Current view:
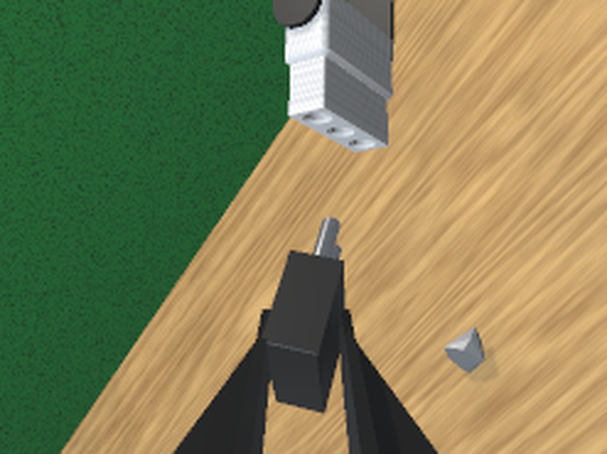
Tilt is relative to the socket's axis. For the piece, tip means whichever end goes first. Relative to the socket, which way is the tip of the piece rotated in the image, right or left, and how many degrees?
Right, 13 degrees
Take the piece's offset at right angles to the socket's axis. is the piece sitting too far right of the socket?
no
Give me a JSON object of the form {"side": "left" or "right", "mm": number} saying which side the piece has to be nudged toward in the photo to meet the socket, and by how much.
{"side": "right", "mm": 1.7}
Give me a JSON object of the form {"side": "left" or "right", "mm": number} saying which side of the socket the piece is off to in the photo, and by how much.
{"side": "left", "mm": 1.7}
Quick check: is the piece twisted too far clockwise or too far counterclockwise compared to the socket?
clockwise
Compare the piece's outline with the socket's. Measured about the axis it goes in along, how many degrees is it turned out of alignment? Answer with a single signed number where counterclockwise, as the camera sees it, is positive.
-27 degrees
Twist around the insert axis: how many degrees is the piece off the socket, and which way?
27°, clockwise
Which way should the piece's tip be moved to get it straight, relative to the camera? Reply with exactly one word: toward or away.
toward
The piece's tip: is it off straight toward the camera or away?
Away, by 20°.
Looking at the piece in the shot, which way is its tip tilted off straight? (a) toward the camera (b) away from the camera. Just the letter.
b
